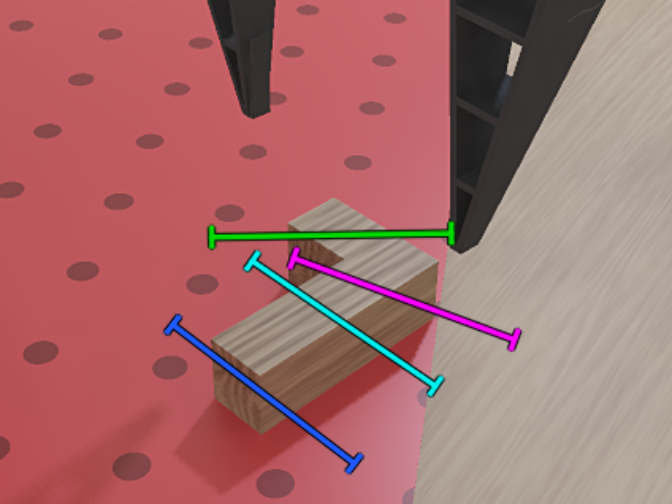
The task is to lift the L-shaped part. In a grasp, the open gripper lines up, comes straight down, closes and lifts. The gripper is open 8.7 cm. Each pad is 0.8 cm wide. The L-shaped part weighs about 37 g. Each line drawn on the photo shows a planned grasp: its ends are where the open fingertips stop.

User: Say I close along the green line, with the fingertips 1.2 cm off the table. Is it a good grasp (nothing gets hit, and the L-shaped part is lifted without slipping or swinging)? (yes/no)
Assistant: no
